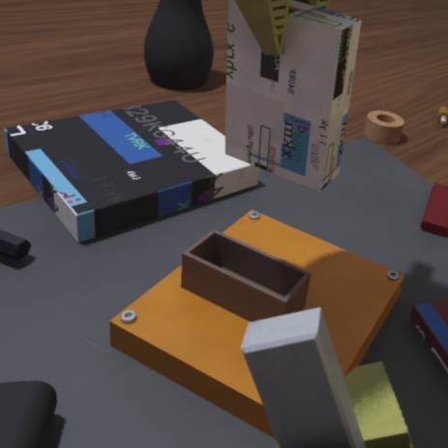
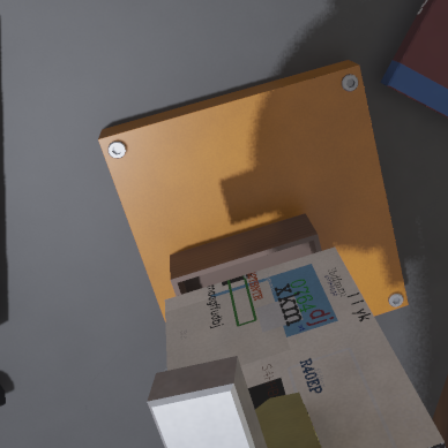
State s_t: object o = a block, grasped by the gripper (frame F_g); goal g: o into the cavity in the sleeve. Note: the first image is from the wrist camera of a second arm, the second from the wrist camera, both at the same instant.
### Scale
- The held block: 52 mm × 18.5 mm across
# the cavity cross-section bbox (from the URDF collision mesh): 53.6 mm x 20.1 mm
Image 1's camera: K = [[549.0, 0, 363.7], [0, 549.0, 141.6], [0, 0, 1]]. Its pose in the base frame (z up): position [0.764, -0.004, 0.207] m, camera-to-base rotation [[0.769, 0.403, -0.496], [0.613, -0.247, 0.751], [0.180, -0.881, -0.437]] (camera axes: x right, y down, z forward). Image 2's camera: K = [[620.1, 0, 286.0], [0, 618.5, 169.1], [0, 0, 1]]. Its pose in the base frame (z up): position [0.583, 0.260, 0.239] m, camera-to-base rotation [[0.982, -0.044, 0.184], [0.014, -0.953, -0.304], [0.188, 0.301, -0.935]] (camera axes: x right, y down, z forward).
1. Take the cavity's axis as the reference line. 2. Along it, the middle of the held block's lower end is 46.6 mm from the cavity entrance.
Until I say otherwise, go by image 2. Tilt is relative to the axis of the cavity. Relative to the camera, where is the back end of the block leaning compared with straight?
Away from the camera

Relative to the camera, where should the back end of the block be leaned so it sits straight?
Toward the camera

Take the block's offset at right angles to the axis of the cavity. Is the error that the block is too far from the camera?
No
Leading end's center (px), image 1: [281, 163]
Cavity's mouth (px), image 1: [247, 263]
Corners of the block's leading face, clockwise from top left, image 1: [224, 154], [247, 138], [338, 173], [320, 192]
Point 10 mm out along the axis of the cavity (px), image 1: [249, 246]
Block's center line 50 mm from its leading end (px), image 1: [290, 67]
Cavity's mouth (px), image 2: [253, 283]
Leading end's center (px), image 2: [258, 298]
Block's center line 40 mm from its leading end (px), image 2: [284, 390]
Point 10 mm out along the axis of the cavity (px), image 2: [256, 296]
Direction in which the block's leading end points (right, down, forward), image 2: [-0.20, -0.37, 0.91]
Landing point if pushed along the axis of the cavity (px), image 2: [240, 235]
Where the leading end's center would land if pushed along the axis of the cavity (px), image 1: [271, 242]

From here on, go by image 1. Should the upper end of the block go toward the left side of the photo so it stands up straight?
No

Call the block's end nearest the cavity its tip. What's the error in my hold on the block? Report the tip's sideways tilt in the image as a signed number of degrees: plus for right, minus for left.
2°
